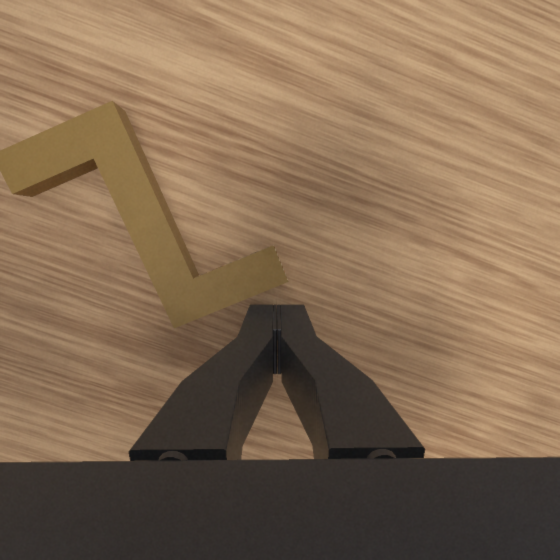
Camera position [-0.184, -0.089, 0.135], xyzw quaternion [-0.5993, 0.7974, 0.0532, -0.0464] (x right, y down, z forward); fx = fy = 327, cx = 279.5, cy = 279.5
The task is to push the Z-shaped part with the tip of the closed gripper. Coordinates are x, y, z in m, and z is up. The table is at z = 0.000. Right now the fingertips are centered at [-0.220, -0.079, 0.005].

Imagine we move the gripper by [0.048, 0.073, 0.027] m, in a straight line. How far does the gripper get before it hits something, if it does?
About 0.006 m
